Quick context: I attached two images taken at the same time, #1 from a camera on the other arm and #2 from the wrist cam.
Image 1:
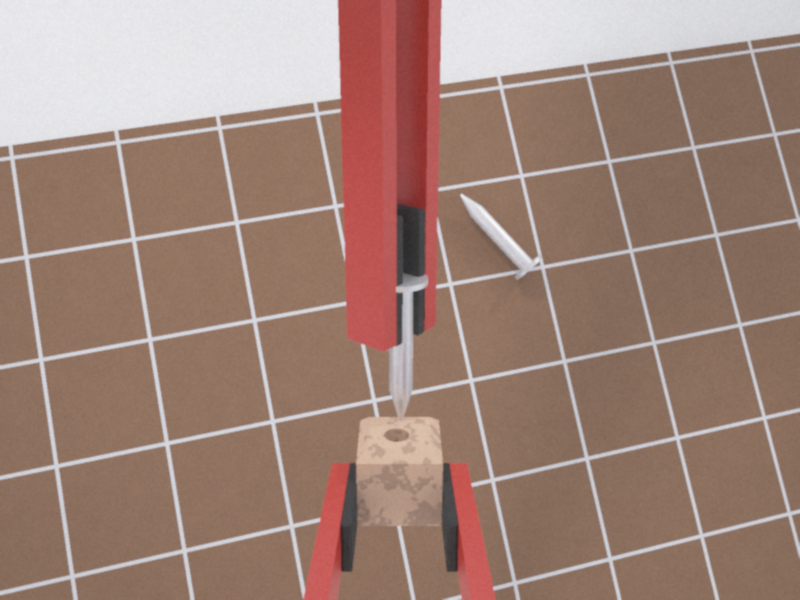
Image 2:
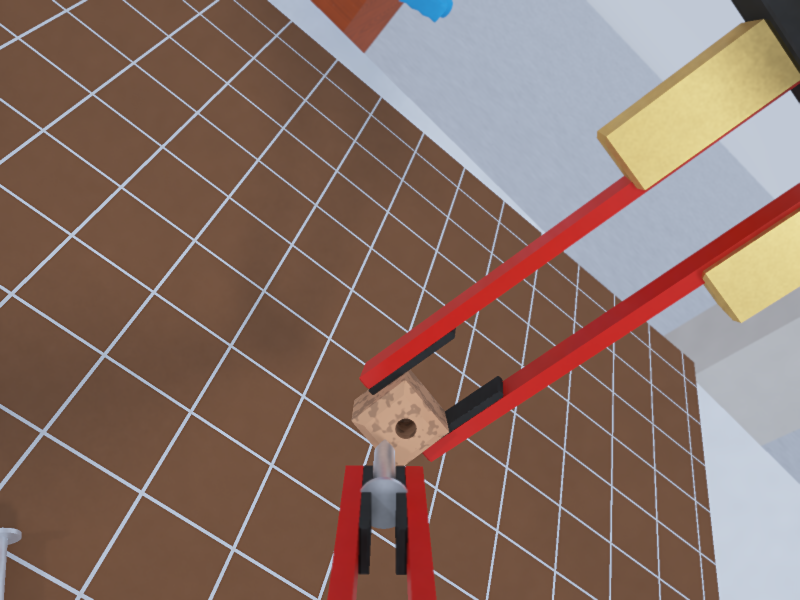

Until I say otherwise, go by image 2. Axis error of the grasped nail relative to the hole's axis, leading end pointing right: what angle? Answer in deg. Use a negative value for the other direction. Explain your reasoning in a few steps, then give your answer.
Leading end at x=384, y=440
20 mm back along its center line: x=384, y=480
If it were straight, that would be at x=384, y=480
The difference has a component of 0.0 px right
At about 5.07 px/mm, that's 0.0 / 5.07 = 0.0 mm
Its back end leans asin(0.0 / 20) = 0° that way
=> 0
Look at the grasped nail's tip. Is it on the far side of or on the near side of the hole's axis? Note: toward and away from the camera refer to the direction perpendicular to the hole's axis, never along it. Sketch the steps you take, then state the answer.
Image 2: leading end at x=384, y=440, hole at x=405, y=428
Image 1: leading end at x=400, y=419, hole at x=396, y=435
Let g be the gap along the axis, d the offset away from image 2's camera, and s the offset to the right in image 2
s ≈ -4.8 mm
In image 2 it looks 2.4 mm out along the axis: 0.37 g + 0.93 d + 0.04 s = 2.4
In image 1 it looks 3.0 mm out along the axis: 0.85 g + 0.32 d - 0.41 s = 3.0
Solving: g = 0.2 mm, d = 2.7 mm
=> far side
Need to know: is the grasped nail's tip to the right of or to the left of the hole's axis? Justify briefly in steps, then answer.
Leading end at x=384, y=440, hole at x=405, y=428
Gap along the axis ≈ 0.1 mm
Pushed straight in, it lands at x=384, y=440
Its miss has a component of 21.3 px left
Scale that way ≈ 4.47 px/mm
Offset = 21.3 / 4.47 = 4.8 mm
=> left
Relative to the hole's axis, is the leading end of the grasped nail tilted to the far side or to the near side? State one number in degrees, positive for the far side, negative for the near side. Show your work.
If it were straight, the grasped nail would be seen about 23° from end-on
It's seen about 23° from end-on
Its back end leans 23 - 23 = 0°
=> 0
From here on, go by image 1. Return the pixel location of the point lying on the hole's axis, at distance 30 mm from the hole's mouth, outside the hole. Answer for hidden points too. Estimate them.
x=396, y=288
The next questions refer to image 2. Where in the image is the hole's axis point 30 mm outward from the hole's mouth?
x=409, y=490
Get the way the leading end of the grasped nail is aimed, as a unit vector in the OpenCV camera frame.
[-0.01, -0.20, 0.98]
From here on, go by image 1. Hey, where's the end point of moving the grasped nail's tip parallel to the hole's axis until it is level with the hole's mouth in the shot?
x=400, y=420
